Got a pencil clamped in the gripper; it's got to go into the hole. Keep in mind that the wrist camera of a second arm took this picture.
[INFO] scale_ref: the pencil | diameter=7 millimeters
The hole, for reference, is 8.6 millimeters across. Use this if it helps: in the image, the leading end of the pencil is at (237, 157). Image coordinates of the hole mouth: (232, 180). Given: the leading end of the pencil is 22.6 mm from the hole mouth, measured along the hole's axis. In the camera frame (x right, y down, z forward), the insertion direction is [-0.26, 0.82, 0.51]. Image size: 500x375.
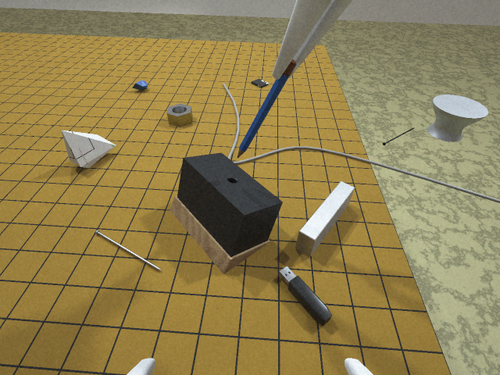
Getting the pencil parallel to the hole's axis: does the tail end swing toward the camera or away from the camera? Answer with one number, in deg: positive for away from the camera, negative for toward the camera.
15
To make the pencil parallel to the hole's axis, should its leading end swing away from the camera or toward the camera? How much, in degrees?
15° toward
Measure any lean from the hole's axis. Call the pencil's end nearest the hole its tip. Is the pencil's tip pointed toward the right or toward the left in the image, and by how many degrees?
Toward the left, 11°
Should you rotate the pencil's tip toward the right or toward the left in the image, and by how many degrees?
Toward the right, 11°
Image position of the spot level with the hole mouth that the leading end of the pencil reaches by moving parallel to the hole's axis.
(231, 180)
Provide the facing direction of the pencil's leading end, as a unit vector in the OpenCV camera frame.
[-0.41, 0.60, 0.68]
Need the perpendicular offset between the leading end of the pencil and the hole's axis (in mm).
2.1
